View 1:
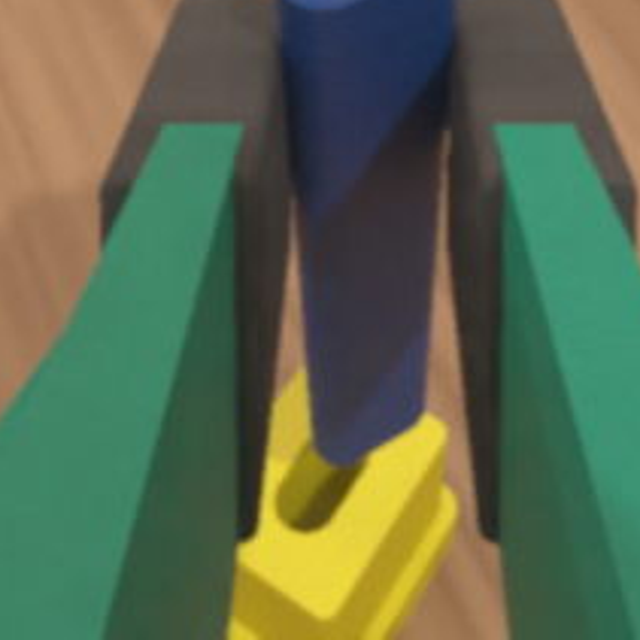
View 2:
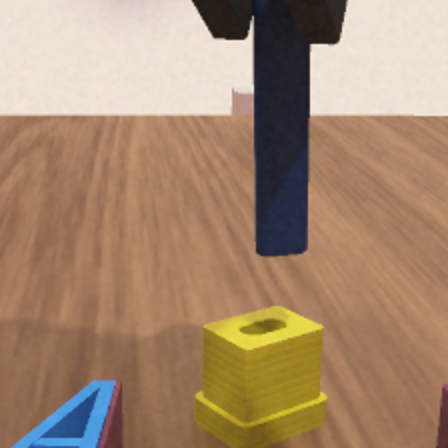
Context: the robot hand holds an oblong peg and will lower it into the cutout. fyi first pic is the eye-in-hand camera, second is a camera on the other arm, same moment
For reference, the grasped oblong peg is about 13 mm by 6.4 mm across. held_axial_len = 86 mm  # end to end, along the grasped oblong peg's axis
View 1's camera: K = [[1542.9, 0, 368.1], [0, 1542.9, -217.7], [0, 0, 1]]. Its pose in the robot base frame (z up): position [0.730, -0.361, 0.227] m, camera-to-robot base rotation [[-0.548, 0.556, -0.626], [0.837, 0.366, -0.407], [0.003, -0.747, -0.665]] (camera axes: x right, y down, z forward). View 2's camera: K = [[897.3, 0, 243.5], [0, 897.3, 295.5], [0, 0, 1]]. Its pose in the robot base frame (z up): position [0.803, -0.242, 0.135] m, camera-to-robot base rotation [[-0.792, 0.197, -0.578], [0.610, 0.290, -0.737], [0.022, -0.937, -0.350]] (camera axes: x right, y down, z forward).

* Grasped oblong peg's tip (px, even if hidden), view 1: (368,420)
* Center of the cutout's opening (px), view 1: (322,475)
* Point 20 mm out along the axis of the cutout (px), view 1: (319,393)
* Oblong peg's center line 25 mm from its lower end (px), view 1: (368,325)
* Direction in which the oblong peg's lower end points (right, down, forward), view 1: [0.00, 0.67, 0.74]
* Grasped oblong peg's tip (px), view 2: (281,251)
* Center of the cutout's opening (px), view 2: (263,326)
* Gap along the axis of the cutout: 22.6 mm
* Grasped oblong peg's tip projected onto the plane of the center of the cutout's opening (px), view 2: (278,335)
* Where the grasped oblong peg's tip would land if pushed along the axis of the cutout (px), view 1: (368,512)

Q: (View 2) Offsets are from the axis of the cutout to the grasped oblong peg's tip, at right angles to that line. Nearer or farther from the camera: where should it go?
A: farther

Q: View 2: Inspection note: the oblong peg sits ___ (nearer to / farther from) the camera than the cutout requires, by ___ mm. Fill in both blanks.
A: Nearer to, 5.7 mm

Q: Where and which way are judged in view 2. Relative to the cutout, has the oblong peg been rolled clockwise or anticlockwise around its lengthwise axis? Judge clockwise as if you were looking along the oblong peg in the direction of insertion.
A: Clockwise

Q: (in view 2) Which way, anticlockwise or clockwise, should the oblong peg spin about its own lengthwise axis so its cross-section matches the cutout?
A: Anticlockwise

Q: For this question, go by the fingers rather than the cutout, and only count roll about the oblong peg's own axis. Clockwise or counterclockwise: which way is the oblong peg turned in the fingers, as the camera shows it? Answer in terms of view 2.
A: counterclockwise

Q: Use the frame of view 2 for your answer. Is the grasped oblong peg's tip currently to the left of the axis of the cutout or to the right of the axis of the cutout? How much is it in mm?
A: 3.9 mm right

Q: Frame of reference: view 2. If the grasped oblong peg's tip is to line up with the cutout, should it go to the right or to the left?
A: Left

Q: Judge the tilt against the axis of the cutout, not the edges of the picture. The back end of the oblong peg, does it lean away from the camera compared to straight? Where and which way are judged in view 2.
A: No

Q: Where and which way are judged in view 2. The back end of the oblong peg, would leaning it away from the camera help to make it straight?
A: Yes

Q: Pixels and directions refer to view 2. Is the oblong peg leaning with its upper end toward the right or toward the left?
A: Its upper end is leaning toward the left.

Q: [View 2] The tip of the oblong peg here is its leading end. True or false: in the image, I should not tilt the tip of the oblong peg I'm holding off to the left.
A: False
